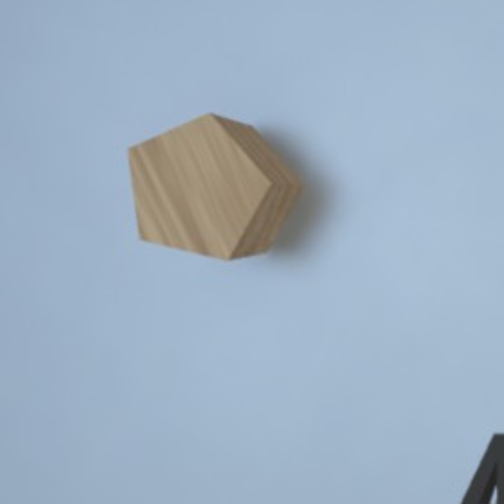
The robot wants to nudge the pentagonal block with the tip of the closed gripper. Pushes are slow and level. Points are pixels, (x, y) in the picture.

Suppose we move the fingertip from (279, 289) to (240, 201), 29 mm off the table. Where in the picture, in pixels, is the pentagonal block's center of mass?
(218, 190)

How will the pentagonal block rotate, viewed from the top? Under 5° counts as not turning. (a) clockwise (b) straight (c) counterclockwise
c
